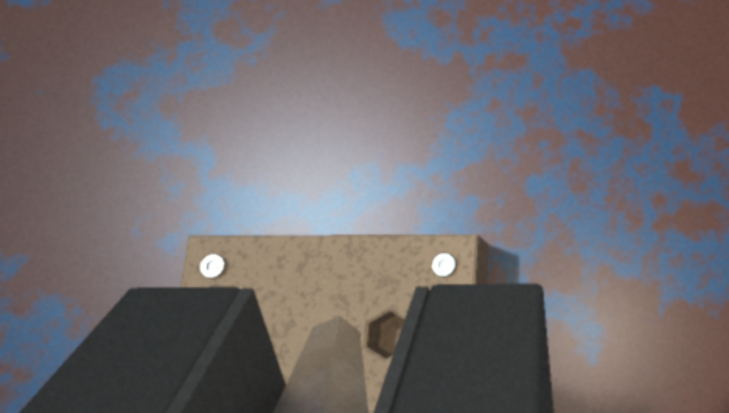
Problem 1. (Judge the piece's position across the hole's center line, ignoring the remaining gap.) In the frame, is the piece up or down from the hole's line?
It's down from the line in the frame.
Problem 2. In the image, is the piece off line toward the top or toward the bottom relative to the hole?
Toward the bottom
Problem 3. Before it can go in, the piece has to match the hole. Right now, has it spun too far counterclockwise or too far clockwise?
clockwise
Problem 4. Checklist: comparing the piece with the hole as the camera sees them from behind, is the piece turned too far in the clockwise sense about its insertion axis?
Yes
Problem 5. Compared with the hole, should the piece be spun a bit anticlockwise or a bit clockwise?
anticlockwise
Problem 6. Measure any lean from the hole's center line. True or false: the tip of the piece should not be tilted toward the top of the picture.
True
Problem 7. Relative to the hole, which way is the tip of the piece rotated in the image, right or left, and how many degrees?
Left, 16 degrees
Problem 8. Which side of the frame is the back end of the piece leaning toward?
Right
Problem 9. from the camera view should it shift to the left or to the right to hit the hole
to the right
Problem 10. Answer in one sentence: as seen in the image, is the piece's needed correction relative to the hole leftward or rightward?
Its needed correction is rightward.
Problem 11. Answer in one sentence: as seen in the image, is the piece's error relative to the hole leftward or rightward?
Its error is leftward.
